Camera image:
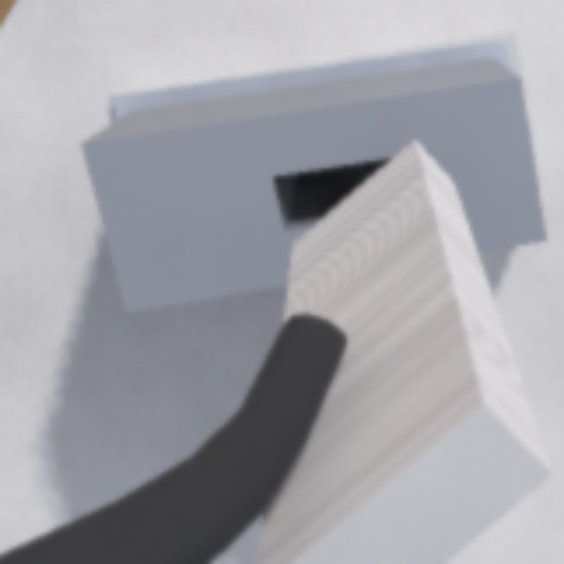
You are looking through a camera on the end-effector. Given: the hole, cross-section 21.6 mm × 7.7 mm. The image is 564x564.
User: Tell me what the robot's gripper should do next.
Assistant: Tilt the held part's rear end 4° toward the top of the picture, pivoting on its tip. Roll it 31° clockwise, as seen from its rear end. Shift the held part 2.0 mm to the left and 1.2 mm toward the top of the picture. Then push it straight in.
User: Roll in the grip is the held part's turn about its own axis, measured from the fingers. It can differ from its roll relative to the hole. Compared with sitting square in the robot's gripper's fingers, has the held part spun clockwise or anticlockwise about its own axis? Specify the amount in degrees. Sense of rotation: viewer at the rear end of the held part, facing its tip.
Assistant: clockwise, 8°
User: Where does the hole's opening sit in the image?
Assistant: (357, 191)
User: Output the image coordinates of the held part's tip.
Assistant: (373, 213)
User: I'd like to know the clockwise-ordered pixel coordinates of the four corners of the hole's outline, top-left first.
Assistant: (272, 176), (429, 151), (439, 206), (284, 231)
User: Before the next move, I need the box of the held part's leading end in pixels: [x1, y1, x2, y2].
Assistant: [292, 139, 453, 285]
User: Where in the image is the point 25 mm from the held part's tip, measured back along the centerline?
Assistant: (378, 264)
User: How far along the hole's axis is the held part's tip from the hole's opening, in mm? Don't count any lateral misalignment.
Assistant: Hard to tell from nearly end-on: probably 7 to 28 mm. A side view would settle it.
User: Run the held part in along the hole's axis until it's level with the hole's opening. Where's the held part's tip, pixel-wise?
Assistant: (372, 200)
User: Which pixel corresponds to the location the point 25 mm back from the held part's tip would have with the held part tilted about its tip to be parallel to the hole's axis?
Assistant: (375, 249)
